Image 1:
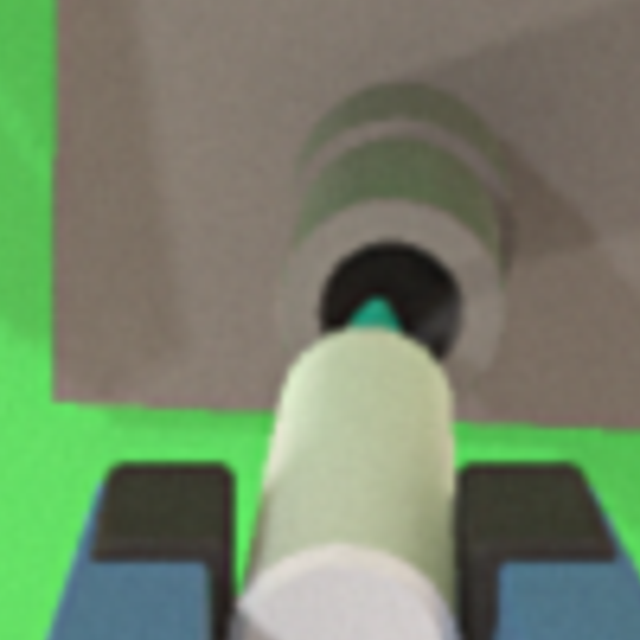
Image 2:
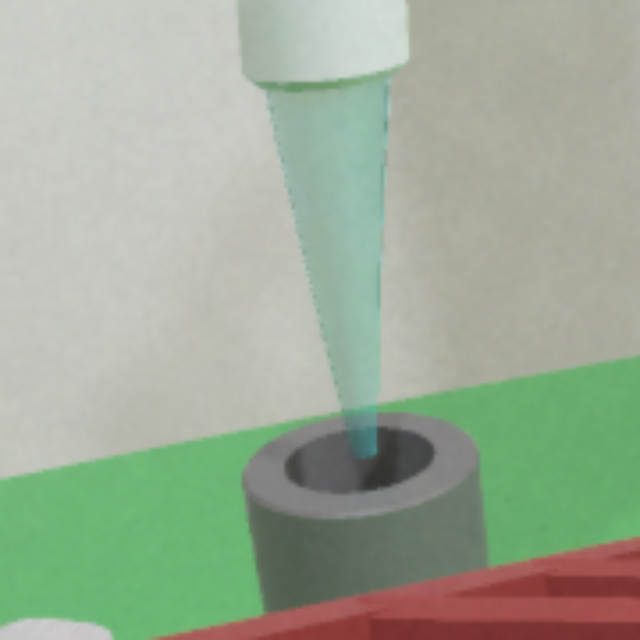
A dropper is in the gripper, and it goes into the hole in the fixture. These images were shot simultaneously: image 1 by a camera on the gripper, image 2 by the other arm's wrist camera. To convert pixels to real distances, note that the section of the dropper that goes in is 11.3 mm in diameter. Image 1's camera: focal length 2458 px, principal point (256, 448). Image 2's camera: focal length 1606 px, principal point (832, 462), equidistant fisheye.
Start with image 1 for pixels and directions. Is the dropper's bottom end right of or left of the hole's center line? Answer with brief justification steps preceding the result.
Leading end at (376, 311), hole at (391, 312)
Gap along the axis ≈ 1.1 mm
Pushed straight in, it lands at (376, 308)
Its miss has a component of 14.5 px left
Scale that way ≈ 9.95 px/mm
Offset = 14.5 / 9.95 = 1.5 mm
Final answer: Left

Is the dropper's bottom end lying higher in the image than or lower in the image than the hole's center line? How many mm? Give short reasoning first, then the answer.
Leading end at (376, 311), hole at (391, 312)
Gap along the axis ≈ 1.1 mm
Pushed straight in, it lands at (376, 308)
Its miss has a component of 3.5 px up in the image
Scale that way ≈ 9.68 px/mm
Offset = 3.5 / 9.68 = 0.4 mm
Final answer: 0.4 mm higher
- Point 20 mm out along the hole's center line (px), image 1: (387, 362)
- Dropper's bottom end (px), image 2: (364, 453)
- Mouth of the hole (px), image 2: (359, 459)
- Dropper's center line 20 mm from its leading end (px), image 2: (342, 251)
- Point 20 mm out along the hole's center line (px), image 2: (336, 259)
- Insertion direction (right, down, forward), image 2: [-0.01, 0.90, 0.43]
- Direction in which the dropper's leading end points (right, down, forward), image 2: [-0.01, 0.90, 0.43]
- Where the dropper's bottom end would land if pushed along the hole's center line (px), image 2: (366, 464)

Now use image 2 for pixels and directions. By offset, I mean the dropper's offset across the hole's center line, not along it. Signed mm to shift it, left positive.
0.6 mm

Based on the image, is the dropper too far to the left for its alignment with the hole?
No

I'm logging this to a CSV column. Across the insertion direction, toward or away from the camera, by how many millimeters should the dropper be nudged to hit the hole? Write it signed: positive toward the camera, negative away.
-1.4

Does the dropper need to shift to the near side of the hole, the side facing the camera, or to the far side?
far
